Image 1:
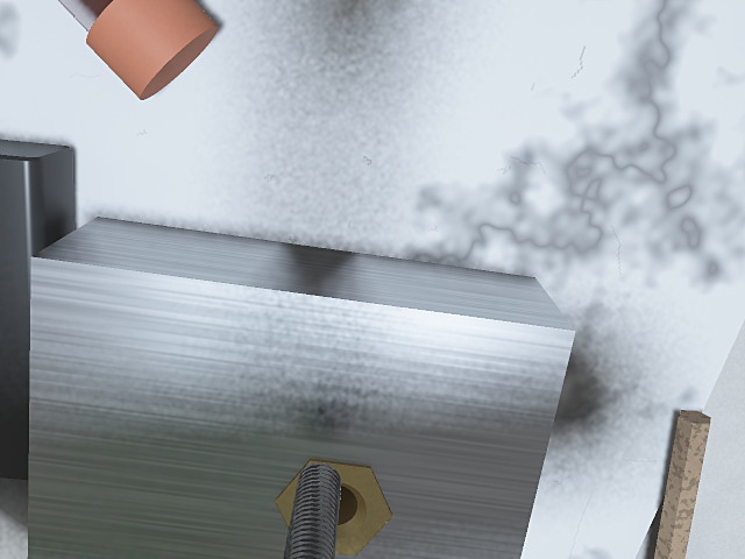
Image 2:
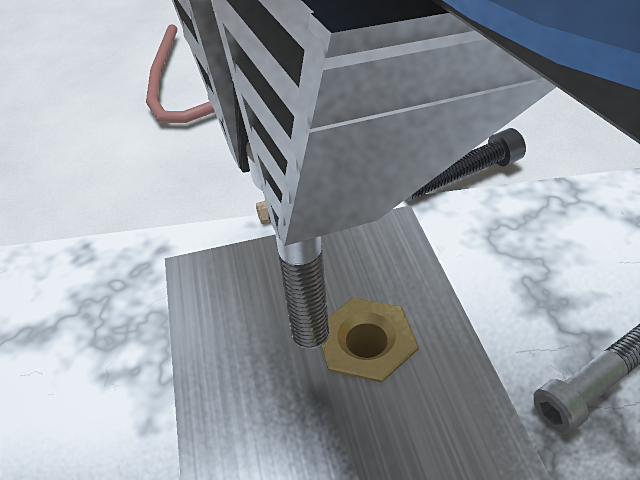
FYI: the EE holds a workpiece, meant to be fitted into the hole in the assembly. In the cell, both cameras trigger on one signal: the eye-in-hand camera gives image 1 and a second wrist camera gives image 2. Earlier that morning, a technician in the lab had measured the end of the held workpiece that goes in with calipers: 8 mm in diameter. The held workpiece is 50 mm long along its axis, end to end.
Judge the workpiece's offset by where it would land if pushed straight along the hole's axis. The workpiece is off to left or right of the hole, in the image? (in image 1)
Left

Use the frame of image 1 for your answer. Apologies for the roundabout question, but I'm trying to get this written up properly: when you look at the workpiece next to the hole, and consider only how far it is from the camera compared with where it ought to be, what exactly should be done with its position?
Move it farther from the camera
